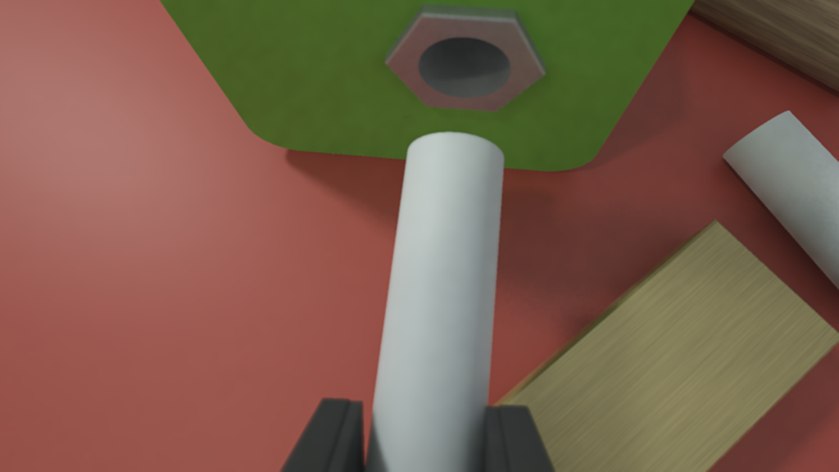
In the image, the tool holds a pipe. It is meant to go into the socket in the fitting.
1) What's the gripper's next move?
It's lined up and straight, so slide it straight in.

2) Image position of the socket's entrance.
(464, 70)

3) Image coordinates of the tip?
(455, 157)

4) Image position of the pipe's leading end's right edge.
(503, 162)

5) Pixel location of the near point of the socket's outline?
(467, 37)

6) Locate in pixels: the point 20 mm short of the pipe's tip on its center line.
(444, 270)

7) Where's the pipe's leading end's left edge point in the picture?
(407, 153)

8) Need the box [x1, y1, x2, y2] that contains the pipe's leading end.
[408, 132, 503, 178]

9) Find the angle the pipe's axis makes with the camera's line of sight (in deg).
62

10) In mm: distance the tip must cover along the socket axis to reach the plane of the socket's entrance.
17.9 mm

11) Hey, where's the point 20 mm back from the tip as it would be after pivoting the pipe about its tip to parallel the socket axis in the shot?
(444, 270)

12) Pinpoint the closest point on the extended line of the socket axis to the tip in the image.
(455, 157)

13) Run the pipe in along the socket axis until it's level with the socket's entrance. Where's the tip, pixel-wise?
(464, 70)
